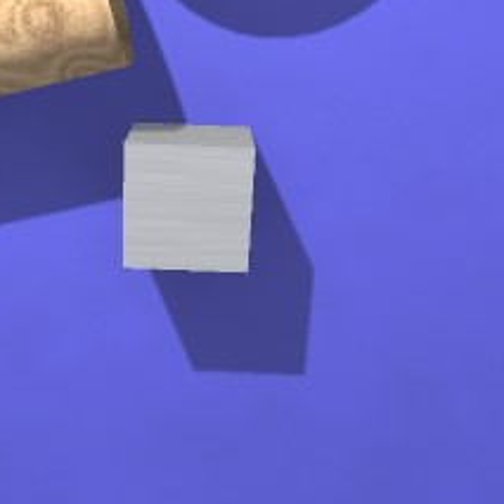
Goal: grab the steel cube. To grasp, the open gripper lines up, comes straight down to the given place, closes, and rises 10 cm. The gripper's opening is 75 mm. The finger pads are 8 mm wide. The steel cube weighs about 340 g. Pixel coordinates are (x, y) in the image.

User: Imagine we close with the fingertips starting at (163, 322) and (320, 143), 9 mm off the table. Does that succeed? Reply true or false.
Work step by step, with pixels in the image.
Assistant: Way in: clear.
The fingers overlap it by 27 mm from their tips.
They meet a corner or a slope.
That's too steep for friction to hold.
Answer: false
